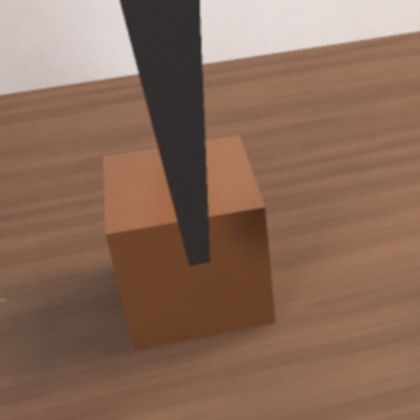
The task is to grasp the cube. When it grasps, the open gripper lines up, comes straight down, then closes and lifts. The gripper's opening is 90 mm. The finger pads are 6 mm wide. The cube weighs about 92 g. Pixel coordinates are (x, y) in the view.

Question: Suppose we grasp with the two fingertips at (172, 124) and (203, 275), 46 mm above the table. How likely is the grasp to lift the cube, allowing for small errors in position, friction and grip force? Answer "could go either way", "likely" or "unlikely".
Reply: could go either way
